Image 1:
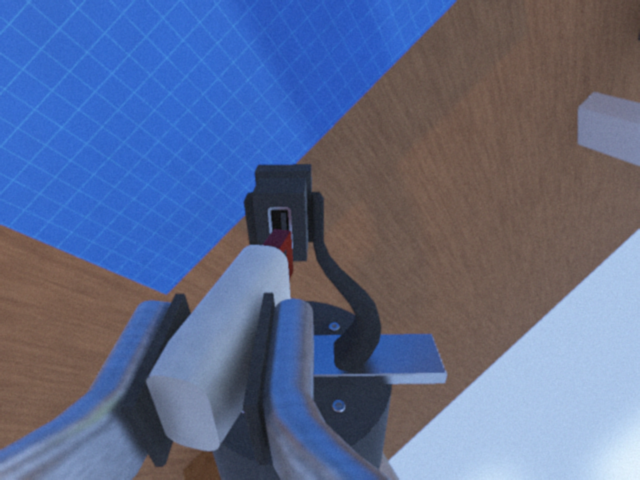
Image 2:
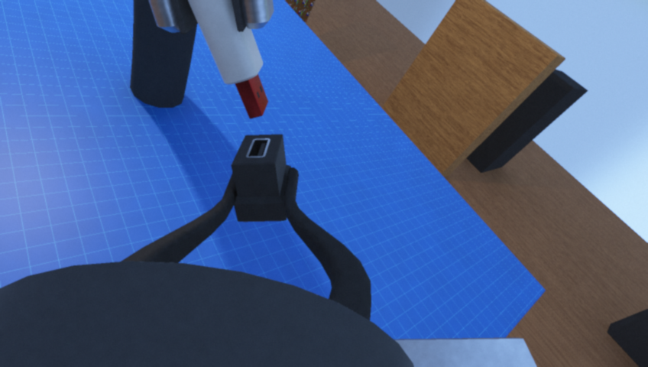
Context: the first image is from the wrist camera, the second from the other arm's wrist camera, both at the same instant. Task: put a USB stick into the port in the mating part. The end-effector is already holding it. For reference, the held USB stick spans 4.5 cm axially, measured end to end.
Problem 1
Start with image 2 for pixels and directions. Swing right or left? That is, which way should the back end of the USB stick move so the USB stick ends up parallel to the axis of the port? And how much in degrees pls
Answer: Right, 13 degrees
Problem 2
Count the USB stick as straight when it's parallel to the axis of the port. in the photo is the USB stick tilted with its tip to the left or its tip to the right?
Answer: right
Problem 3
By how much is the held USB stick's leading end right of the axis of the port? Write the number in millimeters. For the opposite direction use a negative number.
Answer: 2
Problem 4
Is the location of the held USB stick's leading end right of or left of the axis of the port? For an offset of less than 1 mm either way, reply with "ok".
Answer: Right
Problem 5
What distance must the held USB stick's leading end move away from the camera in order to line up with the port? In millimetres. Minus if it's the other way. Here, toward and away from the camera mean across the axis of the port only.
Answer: 0
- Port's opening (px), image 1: (280, 229)
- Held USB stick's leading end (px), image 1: (284, 250)
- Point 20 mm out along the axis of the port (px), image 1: (272, 268)
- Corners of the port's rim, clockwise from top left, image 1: (270, 209), (288, 209), (290, 248), (273, 249)
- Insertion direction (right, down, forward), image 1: [-0.01, -0.47, 0.88]
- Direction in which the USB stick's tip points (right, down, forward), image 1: [0.22, -0.47, 0.85]
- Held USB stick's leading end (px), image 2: (259, 110)
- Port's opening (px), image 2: (258, 147)
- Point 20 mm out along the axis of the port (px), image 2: (249, 90)
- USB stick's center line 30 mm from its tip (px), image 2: (219, 10)
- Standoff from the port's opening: 13 mm
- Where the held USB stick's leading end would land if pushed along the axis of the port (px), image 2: (265, 146)
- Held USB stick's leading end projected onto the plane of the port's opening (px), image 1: (288, 227)
